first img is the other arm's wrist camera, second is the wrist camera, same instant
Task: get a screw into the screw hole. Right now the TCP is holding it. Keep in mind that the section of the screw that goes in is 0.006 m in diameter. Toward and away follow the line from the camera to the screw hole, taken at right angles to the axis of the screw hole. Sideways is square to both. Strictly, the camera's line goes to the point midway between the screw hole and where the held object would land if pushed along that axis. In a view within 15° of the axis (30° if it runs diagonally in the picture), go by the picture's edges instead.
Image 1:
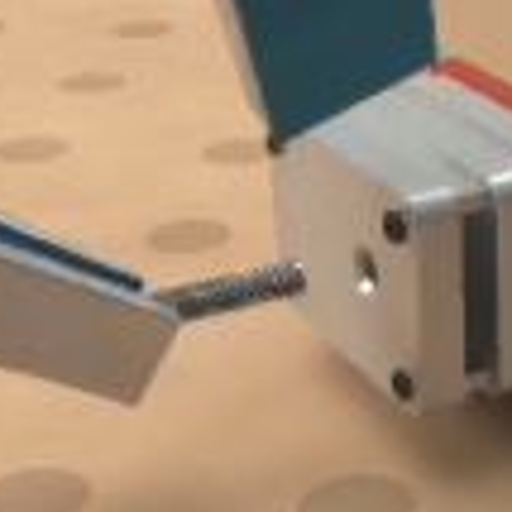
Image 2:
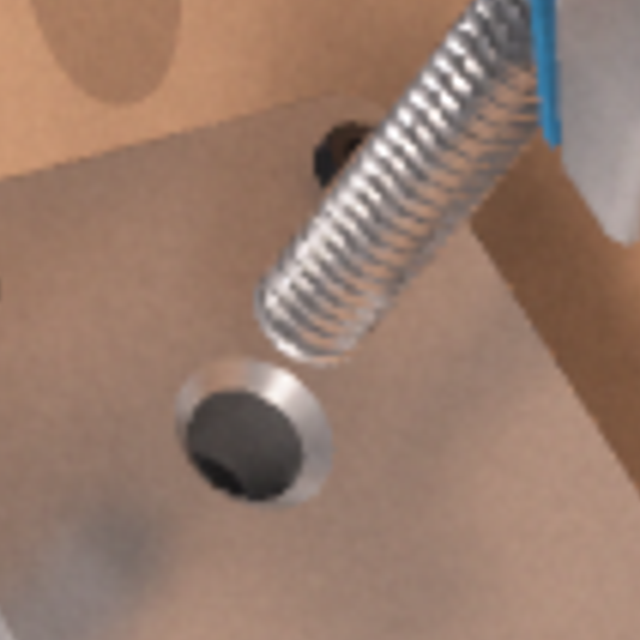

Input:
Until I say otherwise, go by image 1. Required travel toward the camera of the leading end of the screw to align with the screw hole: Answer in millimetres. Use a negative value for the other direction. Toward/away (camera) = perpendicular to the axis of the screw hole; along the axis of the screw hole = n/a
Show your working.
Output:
Image 1: tip at (300, 275), screw hole at (366, 271)
Image 2: tip at (307, 315), screw hole at (255, 432)
Let g be the gap along the axis, d the offset away from image 1's camera, and s the offset downward in image 1
s ≈ -1.9 mm
In image 1 it looks 10.0 mm out along the axis: 0.92 g + 0.38 d = 10.0
In image 2 it looks -1.6 mm across the axis (right is positive): 1.0 d - 0.03 s = -1.6
Solving: g = 11.6 mm, d = -1.7 mm
Final answer: -1.7

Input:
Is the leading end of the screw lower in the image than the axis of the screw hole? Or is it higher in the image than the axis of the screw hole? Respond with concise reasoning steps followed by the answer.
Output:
Tip at (300, 275), screw hole at (366, 271)
Gap along the axis ≈ 11.5 mm
Pushed straight in, it lands at (367, 259)
Its miss has a component of 11.8 px up in the image
Scale that way ≈ 6.31 px/mm
Offset = 11.8 / 6.31 = 1.9 mm
Final answer: higher

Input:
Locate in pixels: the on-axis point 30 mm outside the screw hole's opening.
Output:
(186, 316)

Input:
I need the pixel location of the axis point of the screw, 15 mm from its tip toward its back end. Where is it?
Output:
(209, 298)

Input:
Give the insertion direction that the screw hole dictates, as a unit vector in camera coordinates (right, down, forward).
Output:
[0.85, -0.24, 0.47]

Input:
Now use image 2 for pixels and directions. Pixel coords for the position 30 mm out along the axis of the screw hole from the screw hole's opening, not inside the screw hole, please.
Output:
(534, 91)

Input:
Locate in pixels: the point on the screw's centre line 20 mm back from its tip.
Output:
(503, 70)

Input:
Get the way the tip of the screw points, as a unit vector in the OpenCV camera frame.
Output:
[-0.50, 0.61, 0.62]

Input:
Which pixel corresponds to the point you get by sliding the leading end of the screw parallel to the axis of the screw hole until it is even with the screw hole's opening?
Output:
(211, 436)

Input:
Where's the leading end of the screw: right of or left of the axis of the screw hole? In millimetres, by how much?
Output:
left, 1.6 mm

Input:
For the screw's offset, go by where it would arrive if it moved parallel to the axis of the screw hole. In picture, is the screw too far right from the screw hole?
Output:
No
